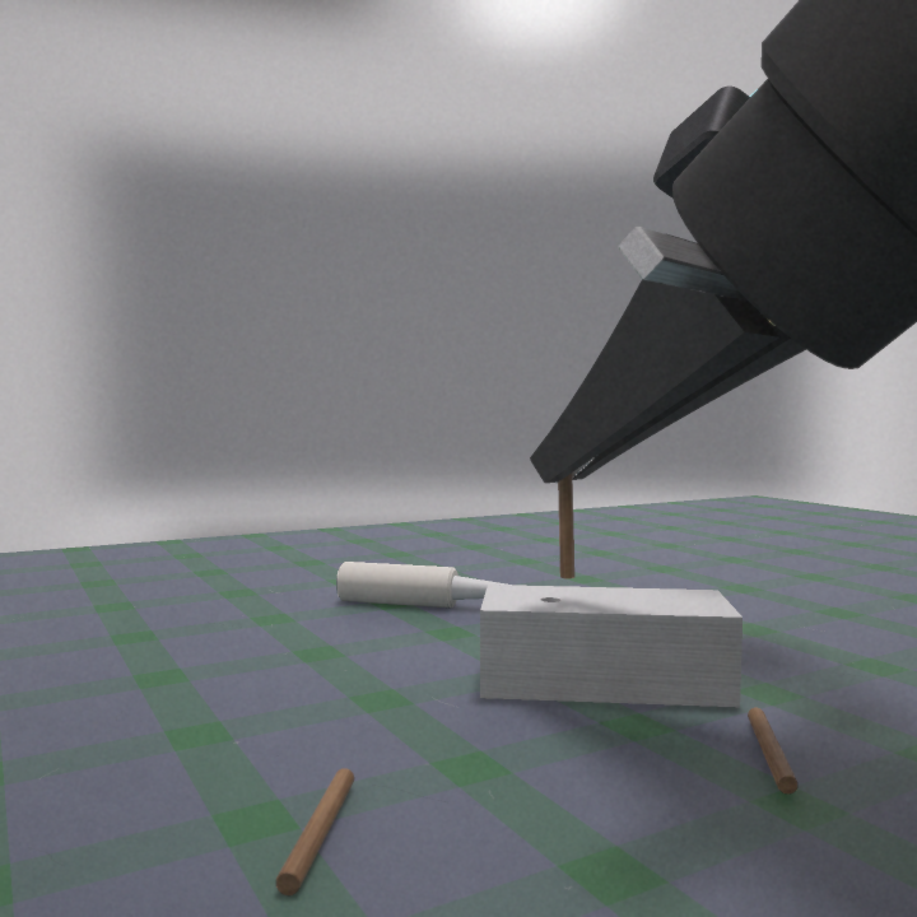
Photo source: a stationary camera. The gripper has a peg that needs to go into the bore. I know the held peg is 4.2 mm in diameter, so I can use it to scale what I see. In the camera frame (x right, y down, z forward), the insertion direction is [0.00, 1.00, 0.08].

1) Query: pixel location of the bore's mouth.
(550, 599)
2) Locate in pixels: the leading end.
(567, 577)
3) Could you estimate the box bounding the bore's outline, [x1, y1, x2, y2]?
[540, 597, 560, 602]
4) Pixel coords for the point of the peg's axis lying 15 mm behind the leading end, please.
(566, 525)
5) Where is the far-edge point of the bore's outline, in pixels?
(550, 597)
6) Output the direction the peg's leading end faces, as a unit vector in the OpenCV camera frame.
[0.02, 1.00, 0.01]
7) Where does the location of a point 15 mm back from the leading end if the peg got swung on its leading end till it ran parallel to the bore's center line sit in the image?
(568, 526)
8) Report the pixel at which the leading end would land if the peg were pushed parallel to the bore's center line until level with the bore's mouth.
(567, 602)
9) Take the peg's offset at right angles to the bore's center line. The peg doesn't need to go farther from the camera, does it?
Yes, it does.
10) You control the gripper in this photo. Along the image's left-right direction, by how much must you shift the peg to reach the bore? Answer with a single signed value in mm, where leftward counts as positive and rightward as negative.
+5 mm
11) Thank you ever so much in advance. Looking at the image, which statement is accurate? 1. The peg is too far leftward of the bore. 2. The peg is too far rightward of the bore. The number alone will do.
2
